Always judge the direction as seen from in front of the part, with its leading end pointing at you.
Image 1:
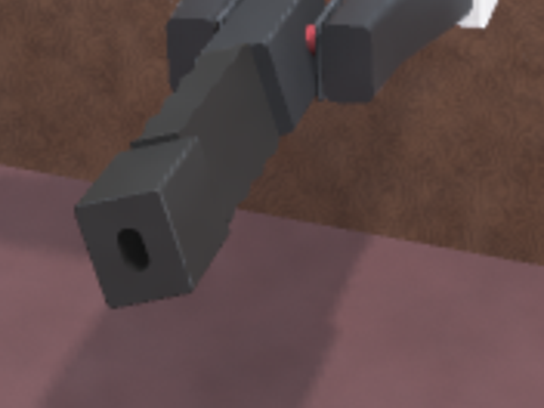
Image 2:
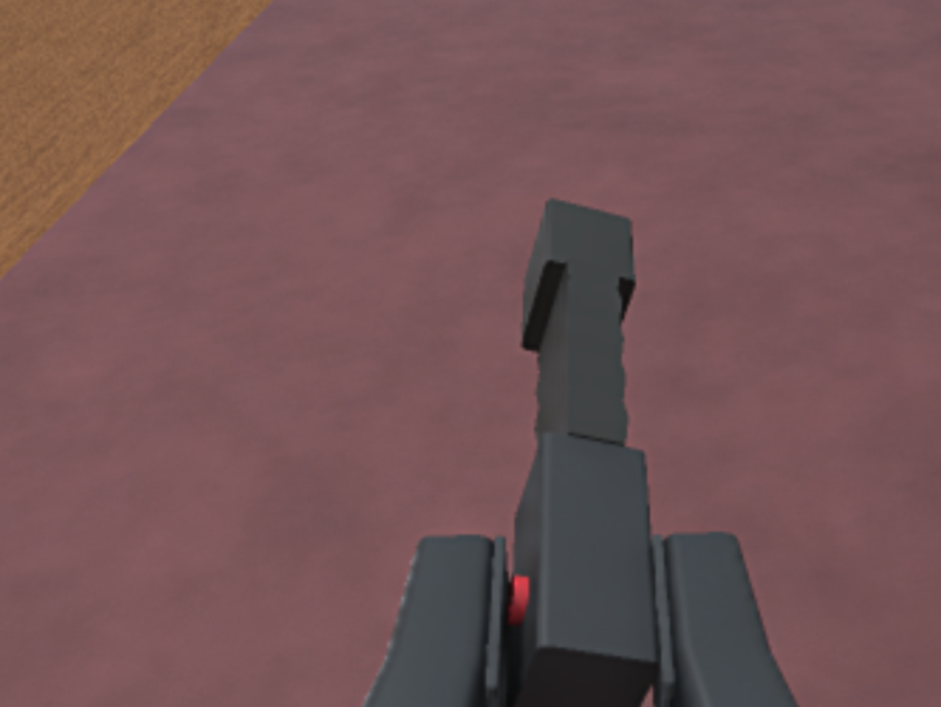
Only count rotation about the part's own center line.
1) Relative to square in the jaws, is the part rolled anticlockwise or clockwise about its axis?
anticlockwise
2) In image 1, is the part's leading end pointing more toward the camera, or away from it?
toward
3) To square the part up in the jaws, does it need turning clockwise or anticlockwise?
clockwise
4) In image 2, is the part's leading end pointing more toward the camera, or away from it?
away
